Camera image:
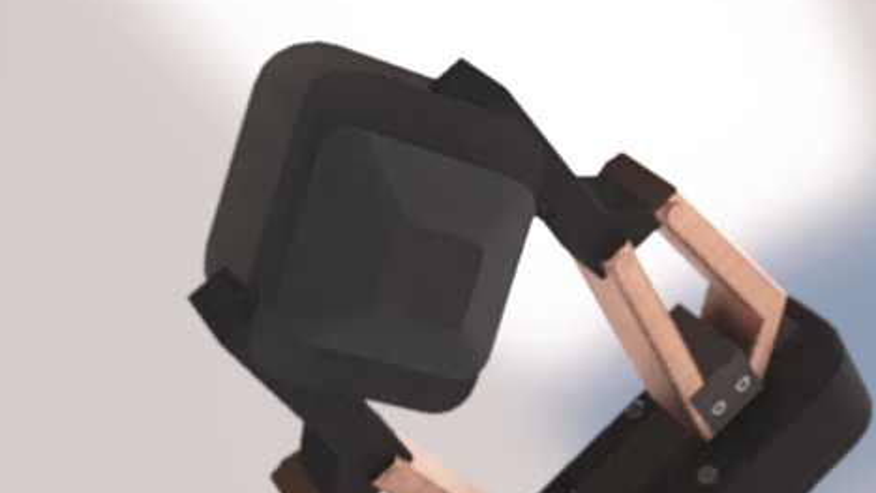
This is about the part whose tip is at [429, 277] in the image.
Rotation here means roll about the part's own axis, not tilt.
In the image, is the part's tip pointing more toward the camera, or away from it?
toward
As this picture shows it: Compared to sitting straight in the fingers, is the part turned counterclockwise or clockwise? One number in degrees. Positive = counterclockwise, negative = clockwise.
31
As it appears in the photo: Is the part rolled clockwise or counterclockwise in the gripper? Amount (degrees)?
31 deg counterclockwise
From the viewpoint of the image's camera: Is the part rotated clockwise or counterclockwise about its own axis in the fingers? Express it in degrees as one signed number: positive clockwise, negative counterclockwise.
-31
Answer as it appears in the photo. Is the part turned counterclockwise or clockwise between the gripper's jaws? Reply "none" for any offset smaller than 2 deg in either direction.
counterclockwise
